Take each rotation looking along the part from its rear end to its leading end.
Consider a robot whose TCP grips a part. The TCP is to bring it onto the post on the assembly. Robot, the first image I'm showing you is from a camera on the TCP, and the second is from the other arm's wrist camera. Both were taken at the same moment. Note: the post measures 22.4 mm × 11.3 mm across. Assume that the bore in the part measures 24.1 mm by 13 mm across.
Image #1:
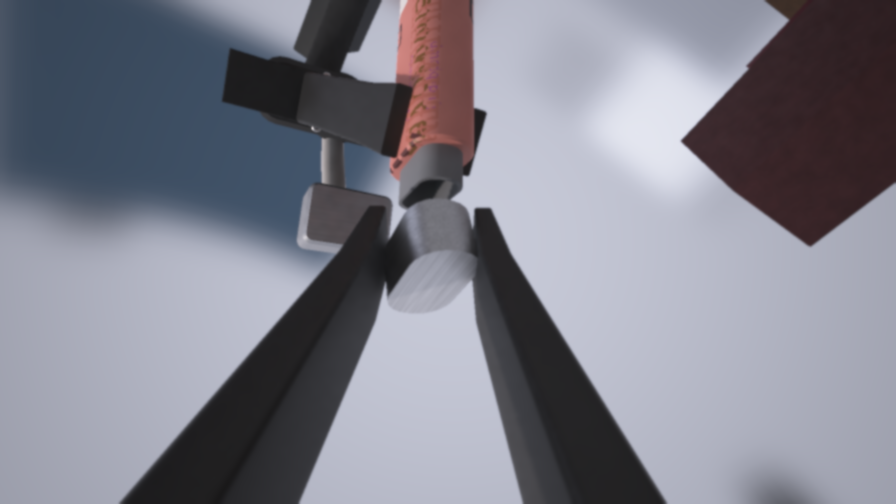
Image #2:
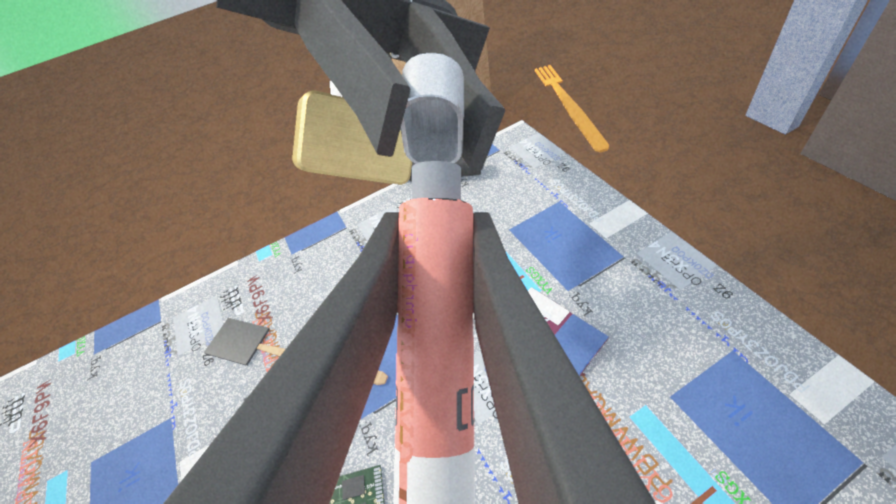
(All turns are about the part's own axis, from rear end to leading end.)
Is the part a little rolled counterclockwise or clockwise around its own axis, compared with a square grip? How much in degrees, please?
Clockwise, 25°
